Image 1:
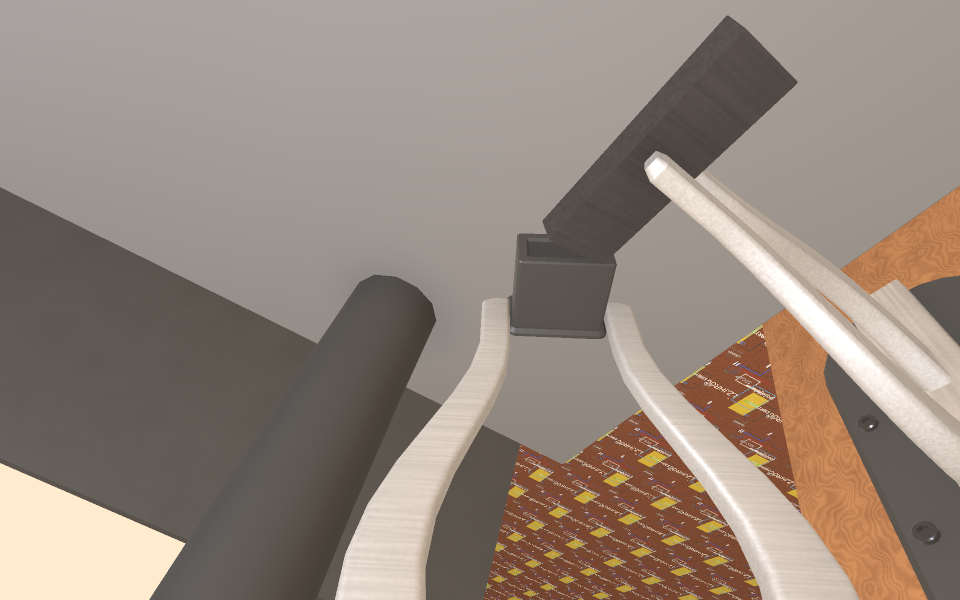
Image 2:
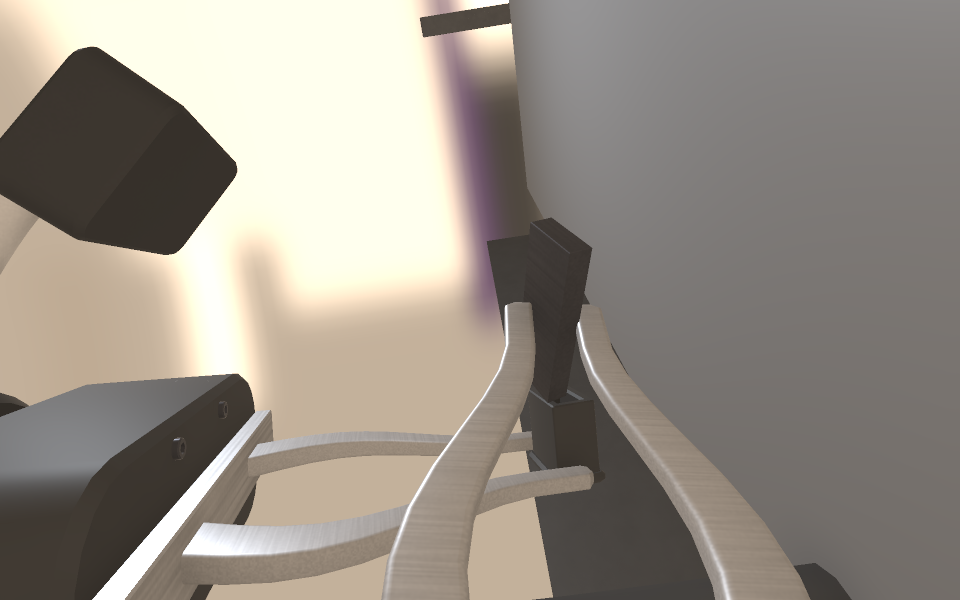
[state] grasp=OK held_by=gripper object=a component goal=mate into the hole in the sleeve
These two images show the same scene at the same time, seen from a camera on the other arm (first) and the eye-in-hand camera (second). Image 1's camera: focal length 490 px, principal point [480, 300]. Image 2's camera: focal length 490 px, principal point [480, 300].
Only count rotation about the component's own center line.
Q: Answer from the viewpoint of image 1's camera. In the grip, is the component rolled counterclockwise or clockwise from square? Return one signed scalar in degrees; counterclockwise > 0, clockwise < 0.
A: 28.6
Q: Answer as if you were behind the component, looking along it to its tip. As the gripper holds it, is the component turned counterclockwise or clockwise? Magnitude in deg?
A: counterclockwise, 28.6 degrees
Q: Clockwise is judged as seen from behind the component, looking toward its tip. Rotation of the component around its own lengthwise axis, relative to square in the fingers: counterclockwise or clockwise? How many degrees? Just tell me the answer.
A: counterclockwise, 28.6 degrees
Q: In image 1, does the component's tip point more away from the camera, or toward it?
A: away
